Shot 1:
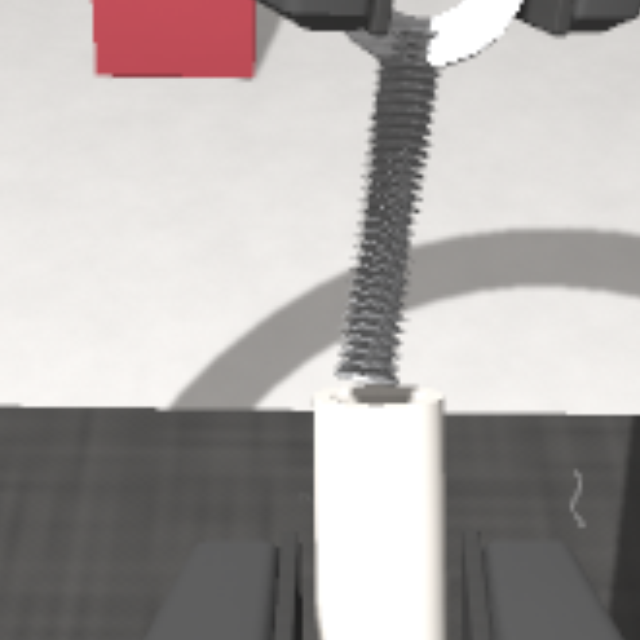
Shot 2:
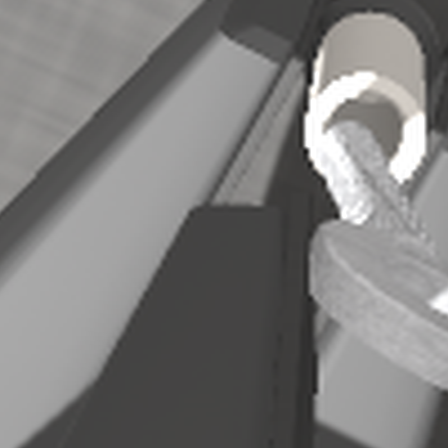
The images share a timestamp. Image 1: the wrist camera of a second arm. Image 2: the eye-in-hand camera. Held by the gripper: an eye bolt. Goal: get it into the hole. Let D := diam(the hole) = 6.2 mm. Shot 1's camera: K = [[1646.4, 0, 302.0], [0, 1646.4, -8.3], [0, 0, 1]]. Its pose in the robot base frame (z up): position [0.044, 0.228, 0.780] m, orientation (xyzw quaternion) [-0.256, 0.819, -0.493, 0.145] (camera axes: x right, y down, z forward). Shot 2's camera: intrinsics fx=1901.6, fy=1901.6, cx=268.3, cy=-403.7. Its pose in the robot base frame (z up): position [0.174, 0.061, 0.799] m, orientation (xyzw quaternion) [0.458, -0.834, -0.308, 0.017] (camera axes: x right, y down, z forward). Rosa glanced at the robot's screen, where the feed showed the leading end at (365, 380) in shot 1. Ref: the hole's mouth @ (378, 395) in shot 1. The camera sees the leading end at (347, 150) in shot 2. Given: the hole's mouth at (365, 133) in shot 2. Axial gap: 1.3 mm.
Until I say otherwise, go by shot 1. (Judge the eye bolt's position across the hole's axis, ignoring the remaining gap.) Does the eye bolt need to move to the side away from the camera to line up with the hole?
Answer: Yes
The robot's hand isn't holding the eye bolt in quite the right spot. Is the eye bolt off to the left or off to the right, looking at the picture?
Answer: It's off to the left.
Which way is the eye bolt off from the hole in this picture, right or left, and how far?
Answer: Left, 0.9 mm
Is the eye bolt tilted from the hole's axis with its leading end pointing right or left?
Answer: left
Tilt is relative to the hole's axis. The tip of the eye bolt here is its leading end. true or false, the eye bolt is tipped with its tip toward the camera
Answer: true
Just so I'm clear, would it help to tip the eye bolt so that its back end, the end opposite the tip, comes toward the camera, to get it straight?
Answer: Yes
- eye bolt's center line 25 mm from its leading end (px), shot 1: (412, 42)
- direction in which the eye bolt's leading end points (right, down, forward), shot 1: [-0.15, 0.98, -0.15]
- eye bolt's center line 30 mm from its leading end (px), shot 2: (417, 300)
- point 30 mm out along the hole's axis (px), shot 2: (355, 284)
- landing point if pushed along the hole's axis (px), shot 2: (347, 144)
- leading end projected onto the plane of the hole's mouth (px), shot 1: (366, 399)
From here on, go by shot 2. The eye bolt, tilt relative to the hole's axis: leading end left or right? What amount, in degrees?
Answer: left, 10°
